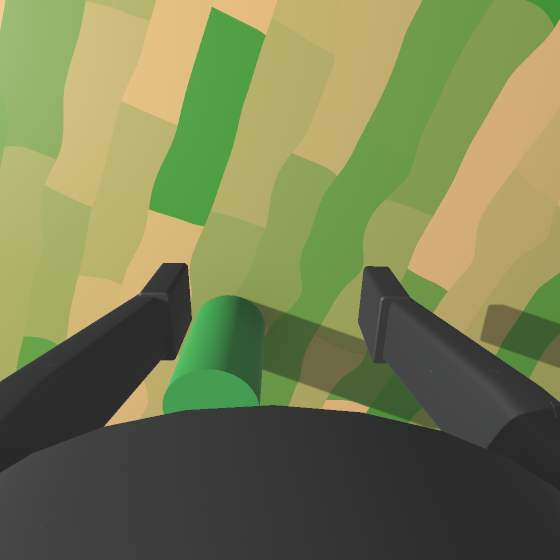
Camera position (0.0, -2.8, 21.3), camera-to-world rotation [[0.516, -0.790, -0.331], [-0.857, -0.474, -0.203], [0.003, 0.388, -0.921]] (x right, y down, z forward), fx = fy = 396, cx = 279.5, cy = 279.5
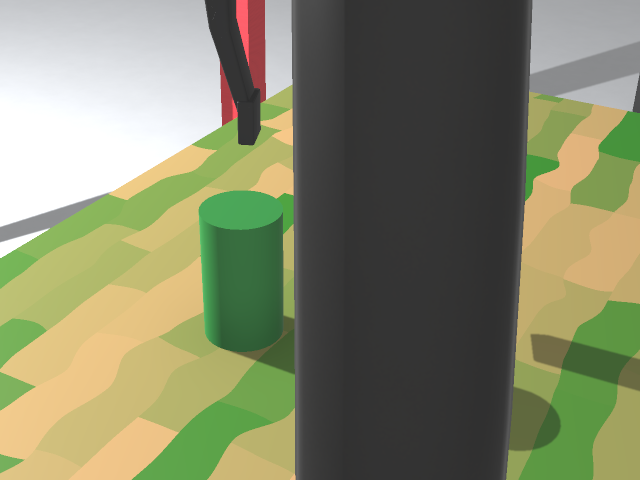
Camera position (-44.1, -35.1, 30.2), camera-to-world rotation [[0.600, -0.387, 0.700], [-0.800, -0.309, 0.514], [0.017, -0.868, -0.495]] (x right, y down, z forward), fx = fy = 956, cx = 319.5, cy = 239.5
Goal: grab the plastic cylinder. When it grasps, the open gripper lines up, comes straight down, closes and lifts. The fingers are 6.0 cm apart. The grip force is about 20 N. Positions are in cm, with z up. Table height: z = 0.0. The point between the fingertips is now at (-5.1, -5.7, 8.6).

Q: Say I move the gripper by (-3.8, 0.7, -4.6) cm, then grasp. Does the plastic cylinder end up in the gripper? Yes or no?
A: No

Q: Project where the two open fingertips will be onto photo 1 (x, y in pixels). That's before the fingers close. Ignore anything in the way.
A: (162, 308) and (286, 310)
